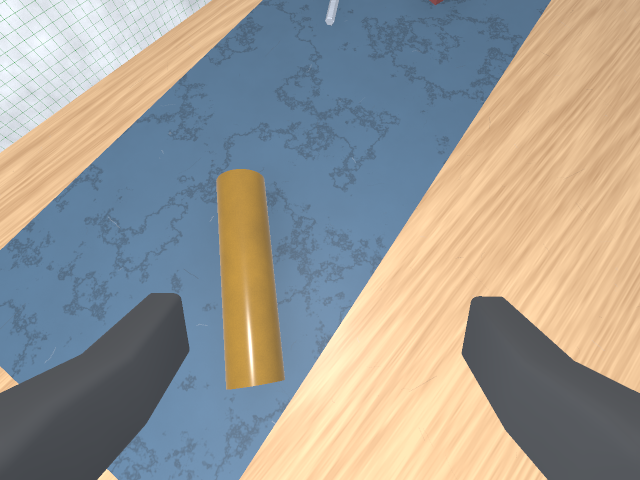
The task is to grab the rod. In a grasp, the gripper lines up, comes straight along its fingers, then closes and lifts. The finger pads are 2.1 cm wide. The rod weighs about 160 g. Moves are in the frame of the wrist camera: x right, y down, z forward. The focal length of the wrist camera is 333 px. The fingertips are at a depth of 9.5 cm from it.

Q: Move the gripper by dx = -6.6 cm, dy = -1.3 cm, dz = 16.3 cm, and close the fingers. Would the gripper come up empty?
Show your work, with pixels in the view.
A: Open fingertips: (186, 254) and (288, 255)
Their height above the table: 1.4 cm
Way in: clear.
The fingers overlap it by 4.1 cm from their tips.
Width at the pads: 4.1 cm
Once gripped, the pads press on it about 10° from head-on.
Weight: about 160 g
Center of mass: (247, 272)
The pads can hold that.
Answer: No

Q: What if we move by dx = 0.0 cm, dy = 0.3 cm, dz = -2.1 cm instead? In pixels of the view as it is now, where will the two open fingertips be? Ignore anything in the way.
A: (146, 362) and (508, 367)

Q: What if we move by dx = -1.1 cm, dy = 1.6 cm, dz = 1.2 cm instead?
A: (167, 365) and (416, 368)

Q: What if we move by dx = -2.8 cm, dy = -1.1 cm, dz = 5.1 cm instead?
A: (168, 271) and (350, 272)
